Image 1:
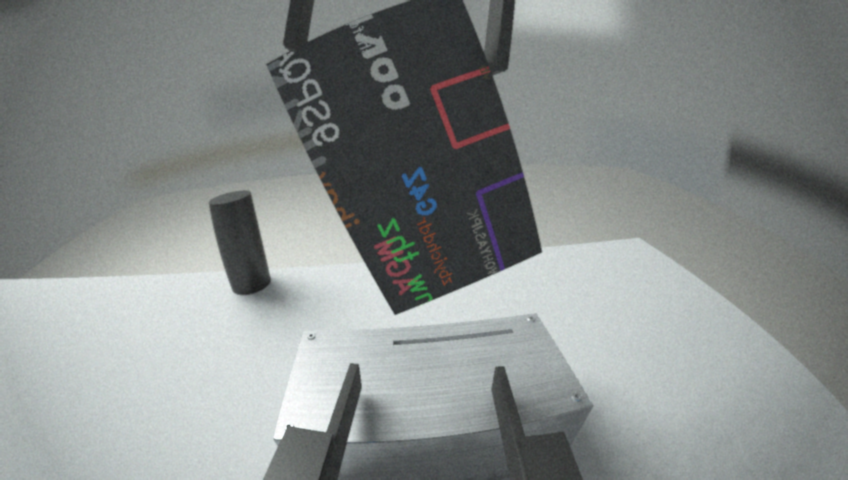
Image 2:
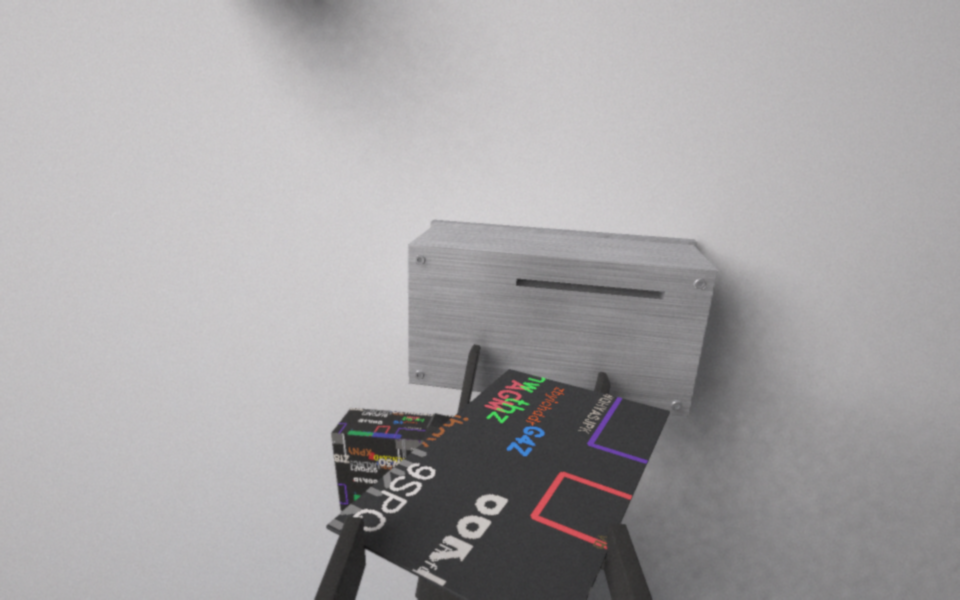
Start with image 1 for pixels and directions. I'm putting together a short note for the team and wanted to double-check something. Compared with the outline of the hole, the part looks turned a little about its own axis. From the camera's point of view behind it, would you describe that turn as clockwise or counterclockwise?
Counterclockwise
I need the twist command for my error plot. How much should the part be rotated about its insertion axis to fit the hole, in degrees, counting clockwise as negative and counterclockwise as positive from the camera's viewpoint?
-2.1°
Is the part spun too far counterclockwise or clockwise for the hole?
Counterclockwise
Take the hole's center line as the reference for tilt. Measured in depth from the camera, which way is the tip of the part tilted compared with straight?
Away from the camera
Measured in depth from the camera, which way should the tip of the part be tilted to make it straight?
Toward the camera
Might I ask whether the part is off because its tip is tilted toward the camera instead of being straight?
No
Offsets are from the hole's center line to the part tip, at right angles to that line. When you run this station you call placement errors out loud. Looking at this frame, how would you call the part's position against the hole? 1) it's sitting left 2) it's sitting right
2
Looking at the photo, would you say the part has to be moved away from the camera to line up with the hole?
Yes
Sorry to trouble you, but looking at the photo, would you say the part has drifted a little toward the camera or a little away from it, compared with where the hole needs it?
toward
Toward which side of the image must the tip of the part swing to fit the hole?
Left
